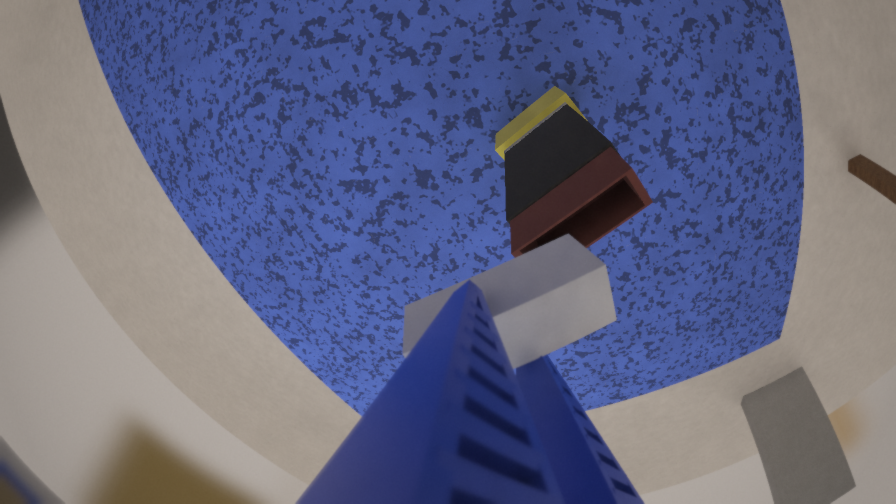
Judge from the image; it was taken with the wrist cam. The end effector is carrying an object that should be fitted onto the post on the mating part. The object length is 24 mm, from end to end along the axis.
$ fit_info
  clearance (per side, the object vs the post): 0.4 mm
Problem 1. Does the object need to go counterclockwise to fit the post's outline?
Yes

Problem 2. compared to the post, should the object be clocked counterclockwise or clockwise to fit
counterclockwise

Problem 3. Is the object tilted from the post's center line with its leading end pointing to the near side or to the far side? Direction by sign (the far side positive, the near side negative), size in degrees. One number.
8.0

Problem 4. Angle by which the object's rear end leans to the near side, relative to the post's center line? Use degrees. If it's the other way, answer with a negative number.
8.0

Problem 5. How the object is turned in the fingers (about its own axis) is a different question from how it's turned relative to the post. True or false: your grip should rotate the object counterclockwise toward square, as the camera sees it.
True

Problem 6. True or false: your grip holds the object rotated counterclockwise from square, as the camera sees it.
False

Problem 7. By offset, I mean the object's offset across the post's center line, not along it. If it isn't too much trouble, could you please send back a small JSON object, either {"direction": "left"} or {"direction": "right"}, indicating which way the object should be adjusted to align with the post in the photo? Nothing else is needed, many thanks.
{"direction": "right"}

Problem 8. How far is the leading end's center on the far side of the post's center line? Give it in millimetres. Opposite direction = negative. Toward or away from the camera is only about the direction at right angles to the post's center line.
6.1

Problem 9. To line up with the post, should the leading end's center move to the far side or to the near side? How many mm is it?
Near side, 6.1 mm

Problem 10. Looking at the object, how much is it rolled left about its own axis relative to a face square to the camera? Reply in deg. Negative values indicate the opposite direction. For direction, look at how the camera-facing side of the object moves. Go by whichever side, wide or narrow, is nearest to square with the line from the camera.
-0.4

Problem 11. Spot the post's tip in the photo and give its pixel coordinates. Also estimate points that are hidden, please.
(582, 228)

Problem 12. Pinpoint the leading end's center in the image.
(497, 294)

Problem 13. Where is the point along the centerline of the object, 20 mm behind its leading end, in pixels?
(513, 330)

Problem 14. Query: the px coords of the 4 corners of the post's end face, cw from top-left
(511, 253), (632, 167), (653, 202), (536, 280)

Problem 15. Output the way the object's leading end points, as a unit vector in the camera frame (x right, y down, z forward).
[-0.10, -0.36, 0.93]

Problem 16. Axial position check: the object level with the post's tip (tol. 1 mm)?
No

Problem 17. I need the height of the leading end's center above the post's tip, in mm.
20.6 mm

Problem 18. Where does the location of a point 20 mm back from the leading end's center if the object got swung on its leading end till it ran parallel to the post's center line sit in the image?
(495, 341)

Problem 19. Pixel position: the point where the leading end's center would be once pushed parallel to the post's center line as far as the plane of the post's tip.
(498, 257)
